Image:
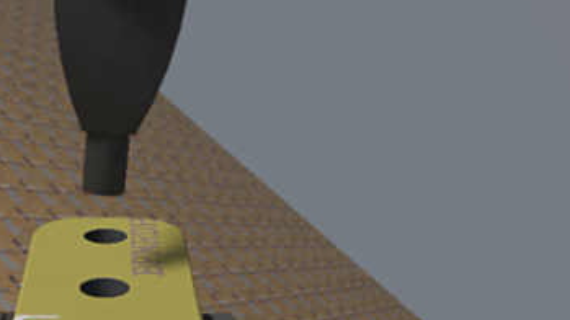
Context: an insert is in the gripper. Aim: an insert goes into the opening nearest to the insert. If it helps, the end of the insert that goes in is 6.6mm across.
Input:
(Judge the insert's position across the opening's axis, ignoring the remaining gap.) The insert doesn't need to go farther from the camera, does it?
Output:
No, it doesn't.
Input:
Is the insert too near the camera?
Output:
No
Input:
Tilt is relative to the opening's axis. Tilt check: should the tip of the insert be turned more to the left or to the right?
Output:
right
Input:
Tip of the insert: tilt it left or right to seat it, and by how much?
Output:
Right by 4.4°
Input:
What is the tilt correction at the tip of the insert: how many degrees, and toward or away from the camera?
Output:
6.6° away from the camera
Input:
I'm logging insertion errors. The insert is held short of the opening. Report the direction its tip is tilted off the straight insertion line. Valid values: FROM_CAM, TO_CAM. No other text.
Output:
TO_CAM
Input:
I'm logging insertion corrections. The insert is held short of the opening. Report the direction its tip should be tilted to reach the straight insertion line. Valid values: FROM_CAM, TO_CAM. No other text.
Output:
FROM_CAM
